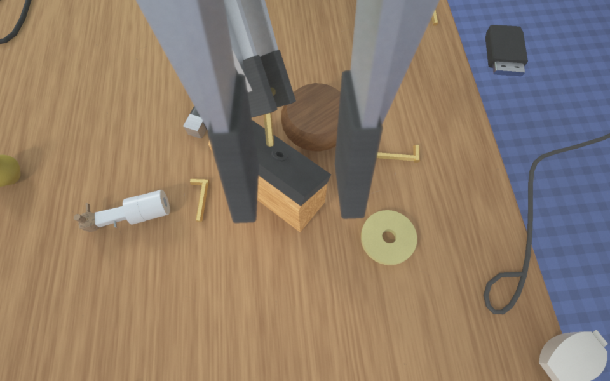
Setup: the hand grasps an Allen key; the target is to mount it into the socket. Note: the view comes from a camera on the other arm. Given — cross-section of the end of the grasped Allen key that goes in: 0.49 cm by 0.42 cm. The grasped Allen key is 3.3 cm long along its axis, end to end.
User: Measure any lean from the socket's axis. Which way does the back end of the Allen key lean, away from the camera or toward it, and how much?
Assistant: Away from the camera, 6 degrees.
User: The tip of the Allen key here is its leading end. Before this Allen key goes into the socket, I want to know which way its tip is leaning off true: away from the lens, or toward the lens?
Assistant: Toward the lens
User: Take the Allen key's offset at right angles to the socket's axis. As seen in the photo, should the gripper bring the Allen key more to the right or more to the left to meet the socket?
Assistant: It should bring it more to the right.
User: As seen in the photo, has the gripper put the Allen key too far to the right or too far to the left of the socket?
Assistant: It has put it too far to the left.
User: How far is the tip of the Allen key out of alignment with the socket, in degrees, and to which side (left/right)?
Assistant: 20 degrees, right
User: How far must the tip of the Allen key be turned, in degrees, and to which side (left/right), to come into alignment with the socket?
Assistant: 20 degrees, left
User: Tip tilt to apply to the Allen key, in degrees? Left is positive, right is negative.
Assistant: +20°
